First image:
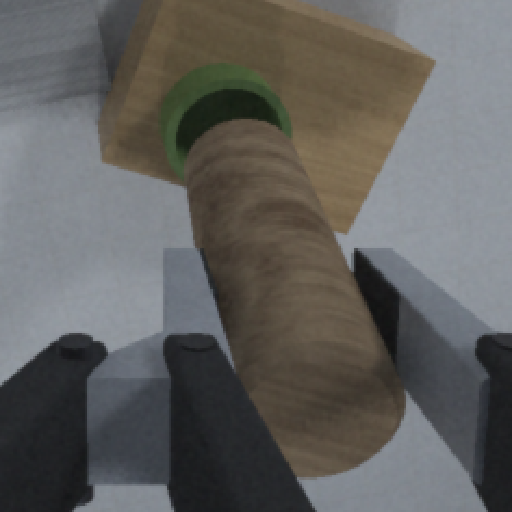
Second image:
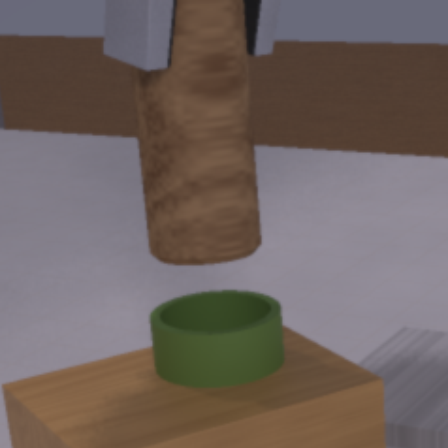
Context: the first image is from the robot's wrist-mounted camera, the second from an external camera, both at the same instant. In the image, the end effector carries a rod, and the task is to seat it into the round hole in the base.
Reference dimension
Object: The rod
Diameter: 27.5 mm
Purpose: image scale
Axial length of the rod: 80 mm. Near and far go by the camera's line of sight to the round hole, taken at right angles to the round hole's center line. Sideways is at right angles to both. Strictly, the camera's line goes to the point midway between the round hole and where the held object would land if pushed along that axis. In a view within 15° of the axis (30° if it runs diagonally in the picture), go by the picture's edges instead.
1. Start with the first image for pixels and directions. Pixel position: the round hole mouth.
(228, 139)
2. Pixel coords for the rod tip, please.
(240, 166)
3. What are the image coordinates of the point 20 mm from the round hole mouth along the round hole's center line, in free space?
(246, 171)
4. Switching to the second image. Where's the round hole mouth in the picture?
(215, 311)
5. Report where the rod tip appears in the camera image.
(206, 255)
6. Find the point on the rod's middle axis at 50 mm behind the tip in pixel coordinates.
(187, 42)
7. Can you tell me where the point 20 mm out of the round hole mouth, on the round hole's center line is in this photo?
(208, 233)
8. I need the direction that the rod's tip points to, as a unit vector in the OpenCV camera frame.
[0.07, 0.94, 0.33]
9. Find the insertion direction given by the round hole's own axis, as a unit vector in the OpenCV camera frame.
[0.06, 0.90, 0.42]
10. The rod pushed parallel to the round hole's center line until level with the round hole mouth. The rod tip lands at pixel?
(211, 310)
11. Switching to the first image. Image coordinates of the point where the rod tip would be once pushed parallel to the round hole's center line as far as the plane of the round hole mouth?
(228, 144)
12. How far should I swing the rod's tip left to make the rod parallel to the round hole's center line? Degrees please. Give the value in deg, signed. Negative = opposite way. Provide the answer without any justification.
+5
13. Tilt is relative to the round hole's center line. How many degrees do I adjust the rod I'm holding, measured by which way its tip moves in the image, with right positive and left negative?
-5°
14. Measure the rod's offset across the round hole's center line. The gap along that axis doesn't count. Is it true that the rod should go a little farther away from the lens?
No
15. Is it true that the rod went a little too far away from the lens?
Yes
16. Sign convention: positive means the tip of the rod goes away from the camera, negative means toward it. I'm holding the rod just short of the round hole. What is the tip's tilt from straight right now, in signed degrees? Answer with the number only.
-2
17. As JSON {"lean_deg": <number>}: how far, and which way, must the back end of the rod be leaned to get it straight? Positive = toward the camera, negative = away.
{"lean_deg": 2}
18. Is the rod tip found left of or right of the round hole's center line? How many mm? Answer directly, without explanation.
left, 0.7 mm
